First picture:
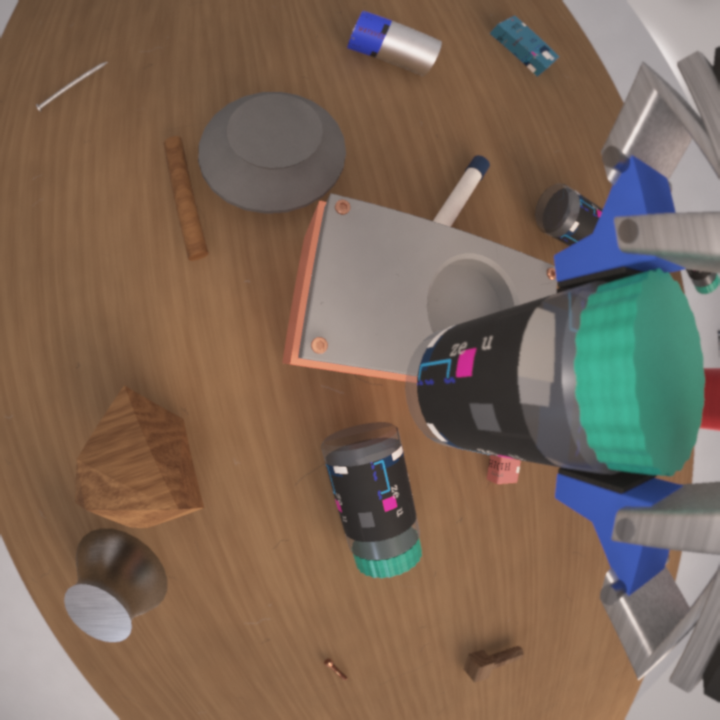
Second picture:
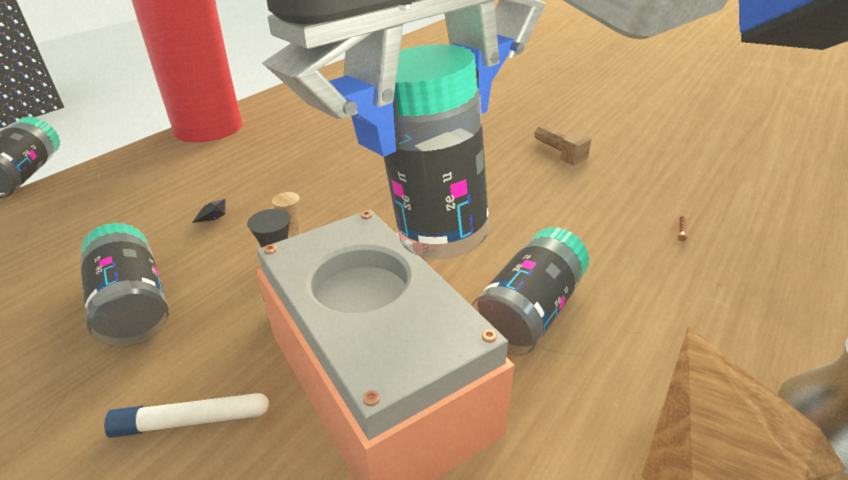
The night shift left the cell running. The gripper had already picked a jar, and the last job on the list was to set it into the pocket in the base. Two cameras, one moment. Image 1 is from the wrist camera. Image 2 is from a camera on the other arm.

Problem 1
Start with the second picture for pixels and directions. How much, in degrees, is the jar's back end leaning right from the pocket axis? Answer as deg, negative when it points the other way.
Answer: -6
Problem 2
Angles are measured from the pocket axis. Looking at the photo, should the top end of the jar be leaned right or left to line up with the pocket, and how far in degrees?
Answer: Right, 6°
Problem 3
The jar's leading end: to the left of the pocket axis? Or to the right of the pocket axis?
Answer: Right
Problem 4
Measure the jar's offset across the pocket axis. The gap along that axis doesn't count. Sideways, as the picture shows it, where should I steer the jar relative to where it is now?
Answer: Further left
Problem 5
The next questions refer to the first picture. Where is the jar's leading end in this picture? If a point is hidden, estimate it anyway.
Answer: [455, 387]
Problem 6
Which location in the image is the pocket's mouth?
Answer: [477, 309]
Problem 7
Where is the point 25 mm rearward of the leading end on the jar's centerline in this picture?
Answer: [503, 384]
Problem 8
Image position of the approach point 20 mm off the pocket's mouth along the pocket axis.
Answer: [506, 302]
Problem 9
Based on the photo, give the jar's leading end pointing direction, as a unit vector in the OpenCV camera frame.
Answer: [-0.33, 0.09, 0.94]
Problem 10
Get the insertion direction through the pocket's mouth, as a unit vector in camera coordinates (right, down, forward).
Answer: [-0.27, 0.00, 0.96]
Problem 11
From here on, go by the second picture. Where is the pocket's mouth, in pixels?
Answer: [359, 276]
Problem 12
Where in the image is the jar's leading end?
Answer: [444, 233]
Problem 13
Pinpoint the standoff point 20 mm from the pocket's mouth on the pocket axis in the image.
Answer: [355, 242]
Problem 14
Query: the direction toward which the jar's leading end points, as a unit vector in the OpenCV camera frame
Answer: [0.13, 0.79, 0.60]
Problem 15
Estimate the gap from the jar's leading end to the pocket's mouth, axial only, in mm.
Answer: 23.2
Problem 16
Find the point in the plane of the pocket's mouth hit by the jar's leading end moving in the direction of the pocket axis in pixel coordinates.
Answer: [444, 272]
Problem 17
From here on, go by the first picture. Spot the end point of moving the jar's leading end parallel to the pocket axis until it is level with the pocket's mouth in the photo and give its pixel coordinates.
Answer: [425, 383]
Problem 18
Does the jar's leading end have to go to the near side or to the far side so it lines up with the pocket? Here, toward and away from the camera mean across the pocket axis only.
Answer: Far side
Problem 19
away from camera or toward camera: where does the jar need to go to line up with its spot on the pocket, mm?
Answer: away from camera, 28.2 mm
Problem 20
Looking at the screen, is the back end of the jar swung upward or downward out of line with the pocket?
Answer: upward
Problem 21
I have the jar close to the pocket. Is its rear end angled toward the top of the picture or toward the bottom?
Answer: Top
